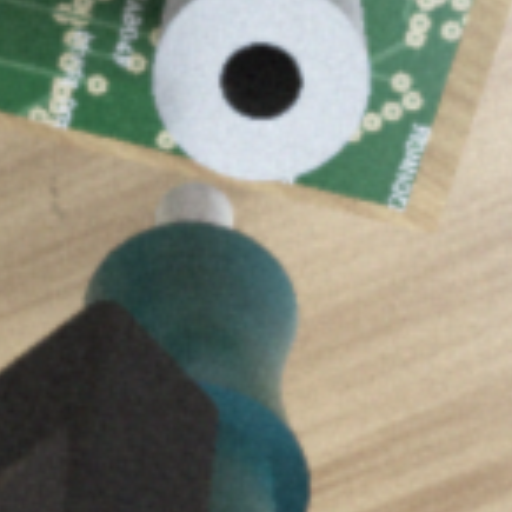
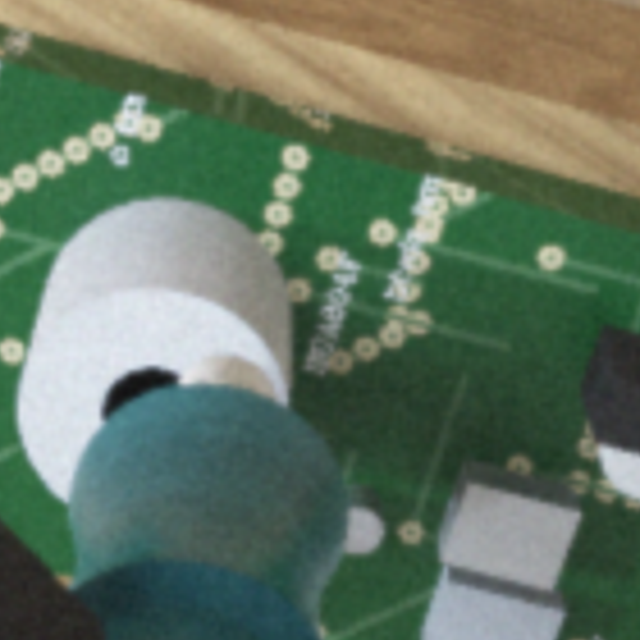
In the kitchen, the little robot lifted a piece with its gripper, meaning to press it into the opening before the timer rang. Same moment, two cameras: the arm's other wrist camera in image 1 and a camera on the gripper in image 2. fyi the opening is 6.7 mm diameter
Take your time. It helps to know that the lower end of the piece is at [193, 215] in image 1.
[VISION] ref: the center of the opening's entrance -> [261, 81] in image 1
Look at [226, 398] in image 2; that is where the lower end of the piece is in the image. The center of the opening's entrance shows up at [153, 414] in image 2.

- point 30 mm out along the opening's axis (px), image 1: [256, 252]
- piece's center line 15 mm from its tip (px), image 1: [190, 319]
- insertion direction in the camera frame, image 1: [0.00, -0.36, 0.93]
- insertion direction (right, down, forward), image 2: [0.05, -0.35, 0.93]
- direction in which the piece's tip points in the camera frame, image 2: [0.08, -0.32, 0.94]
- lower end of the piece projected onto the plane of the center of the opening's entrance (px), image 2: [232, 321]
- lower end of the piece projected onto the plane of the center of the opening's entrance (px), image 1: [199, 157]

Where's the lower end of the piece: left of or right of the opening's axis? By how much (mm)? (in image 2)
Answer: 4 mm right

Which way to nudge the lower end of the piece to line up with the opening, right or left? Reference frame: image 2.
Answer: left

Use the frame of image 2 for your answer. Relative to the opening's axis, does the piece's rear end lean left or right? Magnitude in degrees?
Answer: 2° left

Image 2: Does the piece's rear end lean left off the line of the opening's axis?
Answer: yes

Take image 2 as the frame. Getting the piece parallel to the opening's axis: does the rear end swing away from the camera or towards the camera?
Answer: away

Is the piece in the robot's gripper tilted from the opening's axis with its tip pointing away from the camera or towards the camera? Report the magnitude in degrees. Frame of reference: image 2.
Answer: 2° away

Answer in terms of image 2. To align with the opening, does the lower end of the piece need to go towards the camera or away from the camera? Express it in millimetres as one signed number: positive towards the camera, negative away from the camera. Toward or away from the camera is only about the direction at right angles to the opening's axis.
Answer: -7

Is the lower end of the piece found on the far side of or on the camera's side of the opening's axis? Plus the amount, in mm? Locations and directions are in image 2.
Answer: 7 mm to the camera's side
